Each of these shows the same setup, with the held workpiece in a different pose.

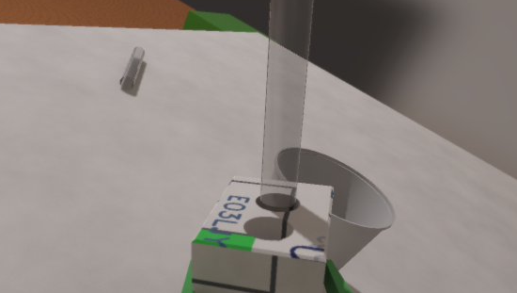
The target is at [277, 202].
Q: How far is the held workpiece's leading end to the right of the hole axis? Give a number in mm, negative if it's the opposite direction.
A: 0.0

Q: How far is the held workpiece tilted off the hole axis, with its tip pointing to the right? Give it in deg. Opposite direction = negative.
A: 0

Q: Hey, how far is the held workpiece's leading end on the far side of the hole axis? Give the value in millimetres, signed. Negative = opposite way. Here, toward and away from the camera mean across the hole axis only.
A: 0.0

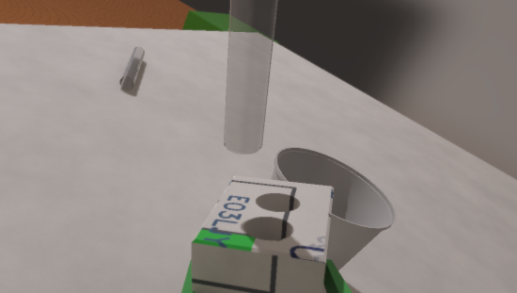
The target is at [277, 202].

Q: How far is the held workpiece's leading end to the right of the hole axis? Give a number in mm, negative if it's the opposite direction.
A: -13.5

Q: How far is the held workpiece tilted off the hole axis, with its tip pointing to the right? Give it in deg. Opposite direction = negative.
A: -3

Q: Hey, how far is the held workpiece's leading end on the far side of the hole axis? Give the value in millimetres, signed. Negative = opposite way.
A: -7.9

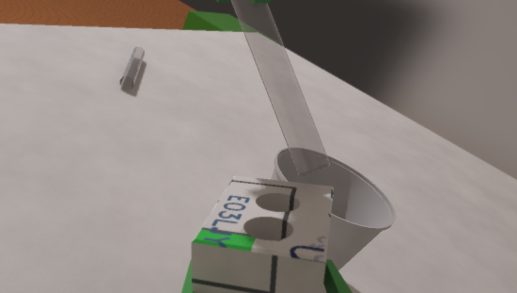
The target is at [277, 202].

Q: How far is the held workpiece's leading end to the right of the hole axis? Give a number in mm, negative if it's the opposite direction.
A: 13.3

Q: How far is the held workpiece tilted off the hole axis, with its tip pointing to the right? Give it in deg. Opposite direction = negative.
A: 26

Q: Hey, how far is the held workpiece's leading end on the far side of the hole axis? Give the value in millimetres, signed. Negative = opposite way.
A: 20.6

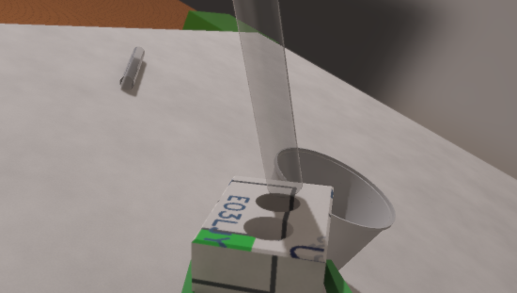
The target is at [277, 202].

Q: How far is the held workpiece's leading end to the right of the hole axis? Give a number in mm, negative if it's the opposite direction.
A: 2.5

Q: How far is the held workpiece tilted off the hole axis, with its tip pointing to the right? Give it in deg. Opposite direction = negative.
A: 11

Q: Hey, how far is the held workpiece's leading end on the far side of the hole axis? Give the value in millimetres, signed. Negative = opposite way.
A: 4.4

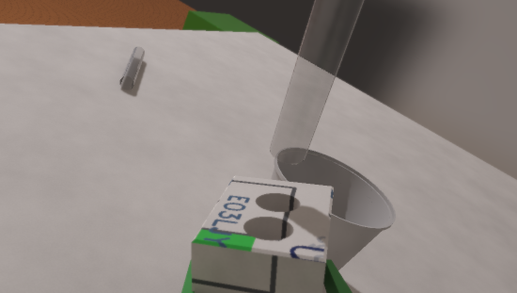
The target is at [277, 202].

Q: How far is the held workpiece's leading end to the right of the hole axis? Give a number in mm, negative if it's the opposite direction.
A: 2.0

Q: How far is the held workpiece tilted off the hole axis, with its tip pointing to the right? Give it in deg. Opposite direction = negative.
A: -12

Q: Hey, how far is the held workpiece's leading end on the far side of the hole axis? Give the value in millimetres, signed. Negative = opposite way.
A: 1.8

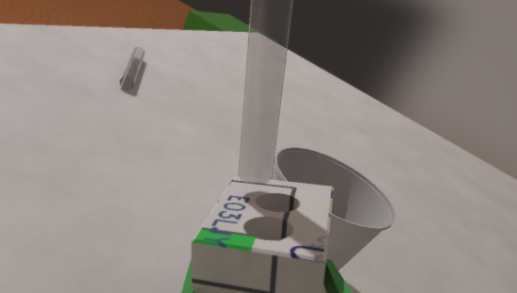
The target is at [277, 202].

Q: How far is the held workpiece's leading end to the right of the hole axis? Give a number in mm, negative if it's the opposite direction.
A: -9.2

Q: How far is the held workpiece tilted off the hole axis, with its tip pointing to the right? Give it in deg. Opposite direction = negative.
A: -3

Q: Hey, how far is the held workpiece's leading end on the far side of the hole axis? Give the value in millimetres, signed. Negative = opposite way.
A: 6.4

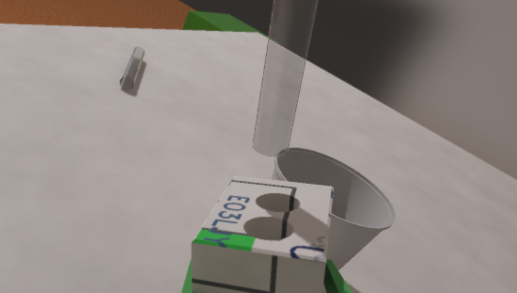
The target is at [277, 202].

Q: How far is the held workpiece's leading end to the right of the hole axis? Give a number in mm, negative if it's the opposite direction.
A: -4.2

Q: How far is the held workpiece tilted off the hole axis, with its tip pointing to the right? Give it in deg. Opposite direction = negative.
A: -6

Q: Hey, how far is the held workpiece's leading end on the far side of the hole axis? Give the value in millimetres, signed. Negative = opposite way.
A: 3.0

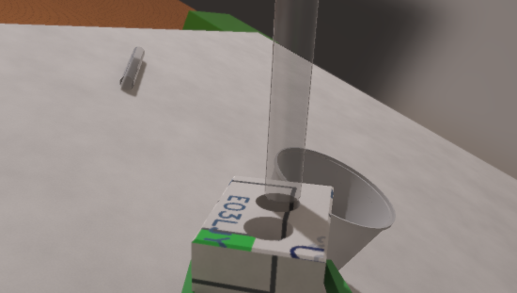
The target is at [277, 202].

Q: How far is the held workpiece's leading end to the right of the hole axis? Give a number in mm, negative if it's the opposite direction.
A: 1.5

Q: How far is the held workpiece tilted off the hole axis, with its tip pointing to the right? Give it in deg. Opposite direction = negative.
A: 0

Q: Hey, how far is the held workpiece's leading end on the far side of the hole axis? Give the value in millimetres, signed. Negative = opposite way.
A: -1.2
